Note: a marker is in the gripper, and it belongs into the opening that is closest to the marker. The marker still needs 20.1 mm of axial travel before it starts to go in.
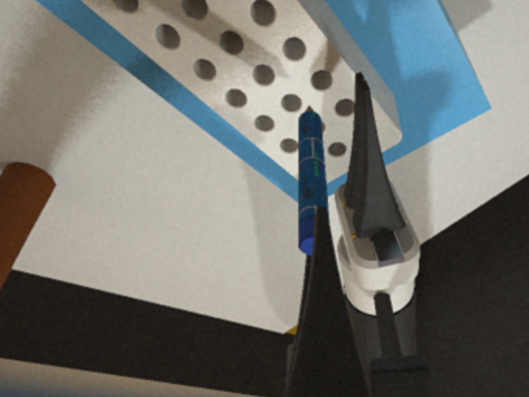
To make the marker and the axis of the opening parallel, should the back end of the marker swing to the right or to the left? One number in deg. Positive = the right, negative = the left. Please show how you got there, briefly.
Leading end at [309, 106]
50 mm back along its center line: [311, 155]
If it were straight, that would be at [308, 165]
The difference has a component of 3.3 px to the right
At about 1.98 px/mm, that's 3.3 / 1.98 = 1.7 mm
Its back end leans asin(1.7 / 50) = 2° that way, so its leading end points to the left
Final answer: -2

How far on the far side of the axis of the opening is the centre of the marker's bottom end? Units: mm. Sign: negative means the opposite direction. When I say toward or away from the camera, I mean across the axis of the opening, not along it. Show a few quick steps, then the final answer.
Leading end at [309, 106], opening at [321, 81]
Gap along the axis ≈ 20.1 mm
Pushed straight in, it lands at [309, 86]
Its miss has a component of 5.8 px further from the camera
Scale that way ≈ 1.49 px/mm
Offset = 5.8 / 1.49 = 3.9 mm
Final answer: +3.9

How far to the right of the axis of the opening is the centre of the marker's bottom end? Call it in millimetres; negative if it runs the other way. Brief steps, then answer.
Leading end at [309, 106], opening at [321, 81]
Gap along the axis ≈ 20.1 mm
Pushed straight in, it lands at [309, 86]
Its miss has a component of 11.9 px to the left
Scale that way ≈ 1.62 px/mm
Offset = 11.9 / 1.62 = 7.3 mm
Final answer: -7.3

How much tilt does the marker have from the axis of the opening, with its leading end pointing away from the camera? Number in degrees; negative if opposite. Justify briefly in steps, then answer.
If it were straight, the marker would be seen about 35° from end-on
It's seen about 27° from end-on
Its back end leans 35 - 27 = 8° nearer to the camera, so its leading end points further from the camera
Final answer: +8

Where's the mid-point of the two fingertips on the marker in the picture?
[316, 228]

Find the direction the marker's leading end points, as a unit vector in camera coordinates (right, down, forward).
[-0.03, -0.73, 0.69]

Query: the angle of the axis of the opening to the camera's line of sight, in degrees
31°

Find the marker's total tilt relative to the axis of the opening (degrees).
8°
